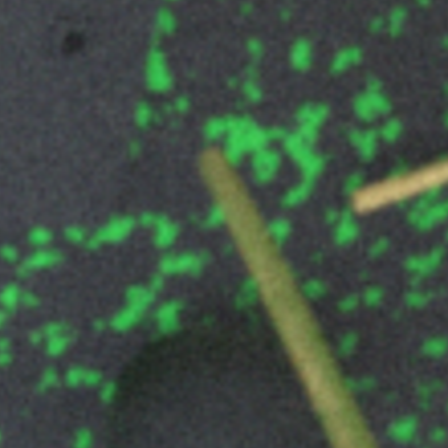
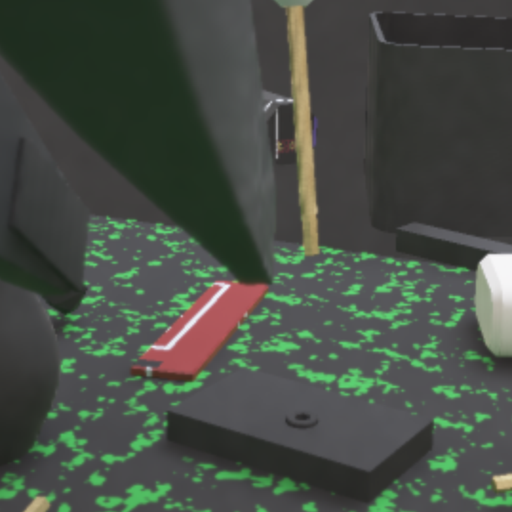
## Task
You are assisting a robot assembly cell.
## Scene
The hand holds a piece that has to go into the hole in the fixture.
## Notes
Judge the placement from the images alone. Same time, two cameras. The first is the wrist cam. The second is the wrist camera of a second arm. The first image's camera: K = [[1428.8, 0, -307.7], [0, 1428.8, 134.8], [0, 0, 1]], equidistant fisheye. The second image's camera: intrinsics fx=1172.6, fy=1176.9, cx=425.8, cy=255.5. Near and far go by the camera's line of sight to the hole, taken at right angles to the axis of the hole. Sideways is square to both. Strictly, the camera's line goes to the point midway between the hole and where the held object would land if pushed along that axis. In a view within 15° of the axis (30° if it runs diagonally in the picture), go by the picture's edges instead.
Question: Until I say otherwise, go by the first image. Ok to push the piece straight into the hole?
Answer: No. Tilt the piece's tail end 10° to the right and 2° toward the viewer, pivoting on its tip. Turn it 6° clockwise, as seen from its tail end. Move the piece 0.31 cm to the left. Then guide it straight in.
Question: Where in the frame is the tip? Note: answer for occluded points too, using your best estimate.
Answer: (211, 158)
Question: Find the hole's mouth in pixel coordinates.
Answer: (75, 44)
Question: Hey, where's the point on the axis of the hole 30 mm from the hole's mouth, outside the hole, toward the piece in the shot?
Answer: (151, 128)
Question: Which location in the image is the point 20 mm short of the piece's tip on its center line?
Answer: (263, 260)
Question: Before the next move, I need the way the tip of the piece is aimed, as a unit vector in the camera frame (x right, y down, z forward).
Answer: [-0.02, -0.56, 0.83]
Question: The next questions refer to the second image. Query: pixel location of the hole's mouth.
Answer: (302, 416)
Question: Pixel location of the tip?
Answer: (311, 254)
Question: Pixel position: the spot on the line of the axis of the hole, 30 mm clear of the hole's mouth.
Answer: (305, 306)
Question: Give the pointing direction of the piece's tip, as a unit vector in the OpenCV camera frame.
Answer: [0.05, 0.98, 0.17]
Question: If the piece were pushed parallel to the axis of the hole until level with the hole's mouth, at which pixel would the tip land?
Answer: (307, 421)
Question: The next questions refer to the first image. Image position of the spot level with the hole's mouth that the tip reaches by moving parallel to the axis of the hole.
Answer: (88, 28)
